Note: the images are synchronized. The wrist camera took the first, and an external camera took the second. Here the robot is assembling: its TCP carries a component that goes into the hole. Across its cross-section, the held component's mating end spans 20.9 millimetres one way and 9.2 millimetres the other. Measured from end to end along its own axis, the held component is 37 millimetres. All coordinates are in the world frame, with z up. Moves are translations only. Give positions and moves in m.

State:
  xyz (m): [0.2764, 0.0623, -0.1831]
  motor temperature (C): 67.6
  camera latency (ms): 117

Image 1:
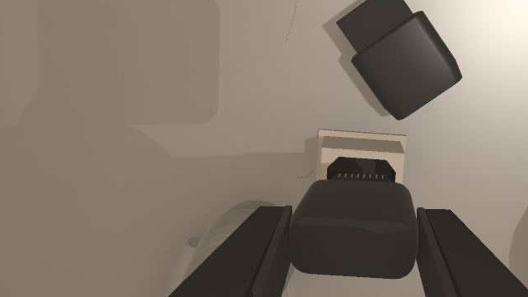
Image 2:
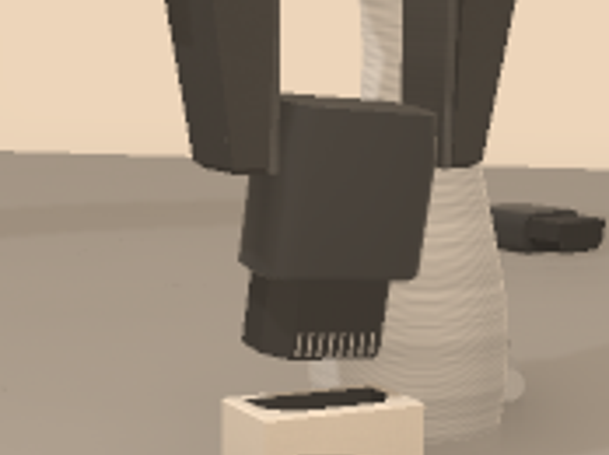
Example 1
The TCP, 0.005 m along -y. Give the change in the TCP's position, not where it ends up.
[0.0000, -0.0050, 0.0000]
